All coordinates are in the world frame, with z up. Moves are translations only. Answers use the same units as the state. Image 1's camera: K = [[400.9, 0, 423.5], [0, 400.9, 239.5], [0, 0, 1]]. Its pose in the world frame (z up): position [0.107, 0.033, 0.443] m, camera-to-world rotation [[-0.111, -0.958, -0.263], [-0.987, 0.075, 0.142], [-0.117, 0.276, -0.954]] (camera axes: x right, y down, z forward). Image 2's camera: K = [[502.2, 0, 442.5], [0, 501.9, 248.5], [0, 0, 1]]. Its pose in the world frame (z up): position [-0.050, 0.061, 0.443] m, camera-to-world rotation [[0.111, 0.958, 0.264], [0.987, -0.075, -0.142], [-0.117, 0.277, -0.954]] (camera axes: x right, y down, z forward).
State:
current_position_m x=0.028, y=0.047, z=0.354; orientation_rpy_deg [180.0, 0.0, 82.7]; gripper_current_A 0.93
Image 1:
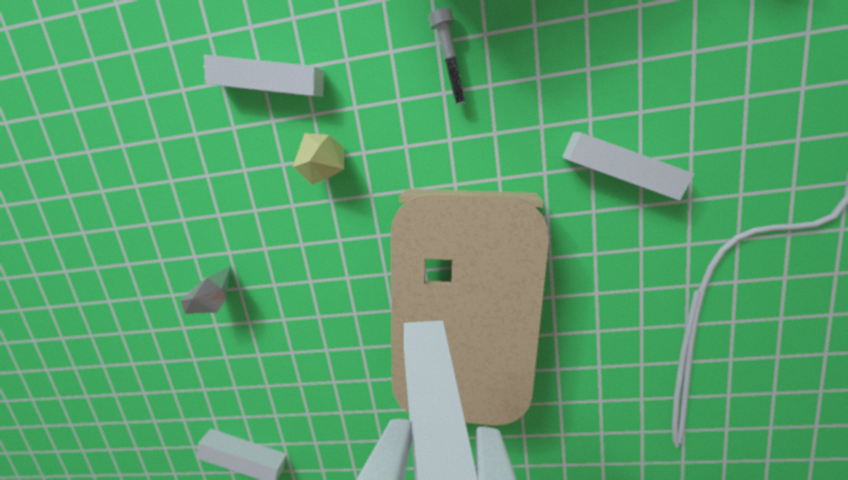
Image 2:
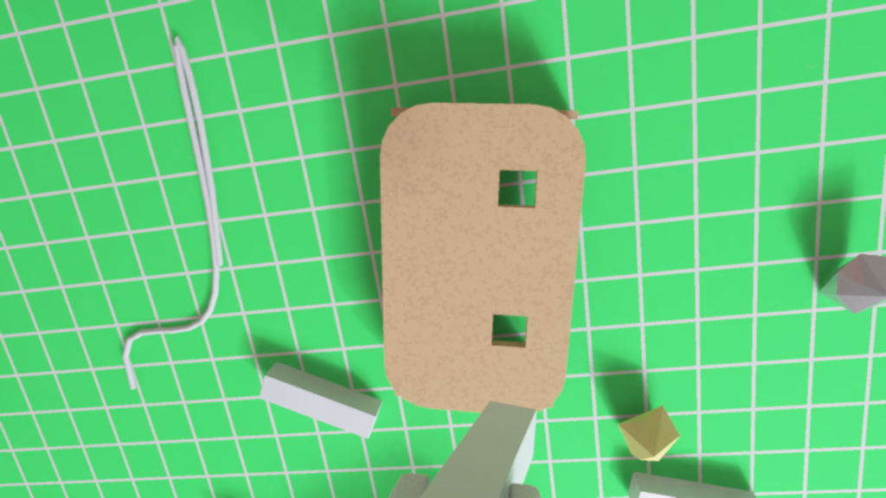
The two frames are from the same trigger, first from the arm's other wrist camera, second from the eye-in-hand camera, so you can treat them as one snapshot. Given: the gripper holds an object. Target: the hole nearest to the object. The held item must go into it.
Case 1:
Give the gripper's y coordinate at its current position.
0.047
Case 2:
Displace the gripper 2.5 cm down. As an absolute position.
x=0.028, y=0.047, z=0.329
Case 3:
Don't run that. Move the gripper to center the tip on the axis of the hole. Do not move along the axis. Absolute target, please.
x=0.028, y=0.047, z=0.354
